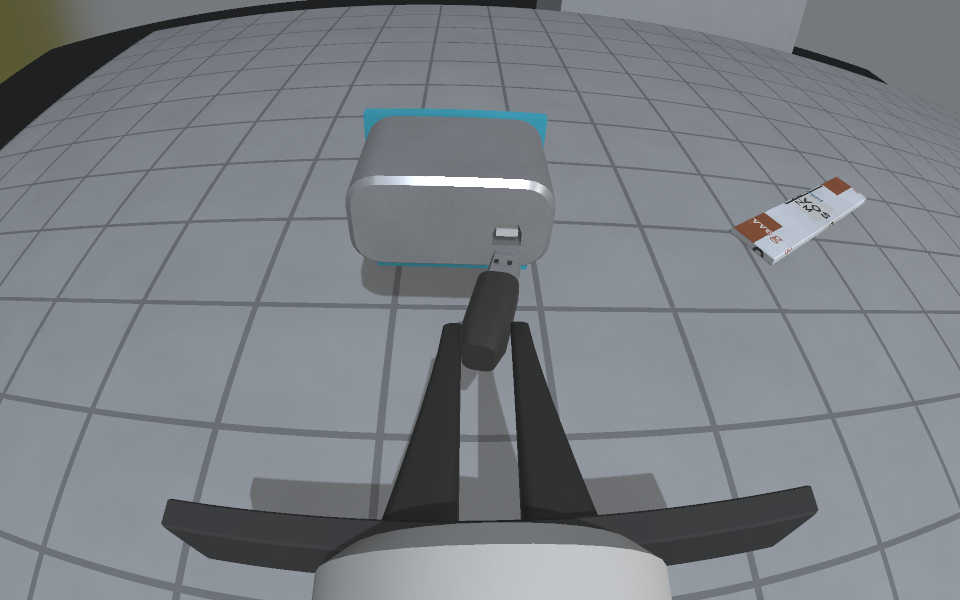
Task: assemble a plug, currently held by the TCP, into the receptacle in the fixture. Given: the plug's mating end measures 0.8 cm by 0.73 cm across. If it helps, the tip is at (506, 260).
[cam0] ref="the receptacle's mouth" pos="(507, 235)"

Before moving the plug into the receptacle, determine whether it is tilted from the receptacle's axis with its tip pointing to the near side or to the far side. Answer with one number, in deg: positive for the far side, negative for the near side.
5

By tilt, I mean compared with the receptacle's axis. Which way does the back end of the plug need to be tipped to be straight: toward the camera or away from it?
The back end needs to be tipped away from the camera.

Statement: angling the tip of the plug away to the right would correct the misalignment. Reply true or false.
false

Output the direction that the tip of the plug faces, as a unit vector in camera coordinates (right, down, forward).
[0.21, -0.65, 0.73]

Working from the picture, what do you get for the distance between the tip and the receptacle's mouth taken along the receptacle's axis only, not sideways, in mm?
11.2

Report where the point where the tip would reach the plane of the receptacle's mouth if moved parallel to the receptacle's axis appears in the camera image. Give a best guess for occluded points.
(504, 234)

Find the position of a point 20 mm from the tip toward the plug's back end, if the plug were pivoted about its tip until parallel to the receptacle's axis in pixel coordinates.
(510, 313)
